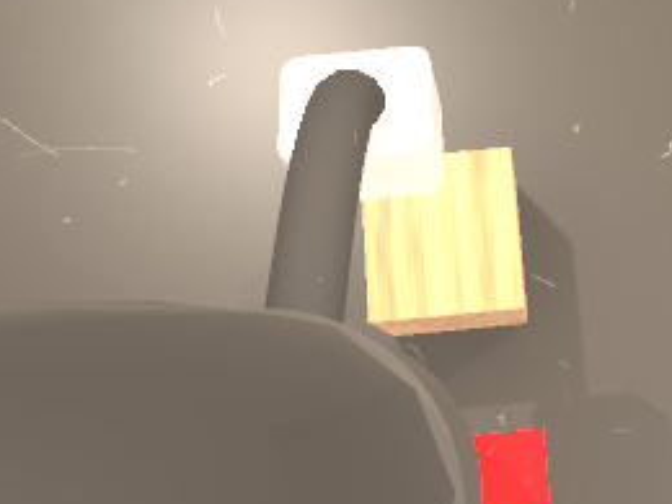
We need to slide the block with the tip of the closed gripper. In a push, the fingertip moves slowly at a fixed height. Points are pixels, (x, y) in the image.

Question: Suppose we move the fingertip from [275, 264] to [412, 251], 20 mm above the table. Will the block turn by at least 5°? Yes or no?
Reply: No
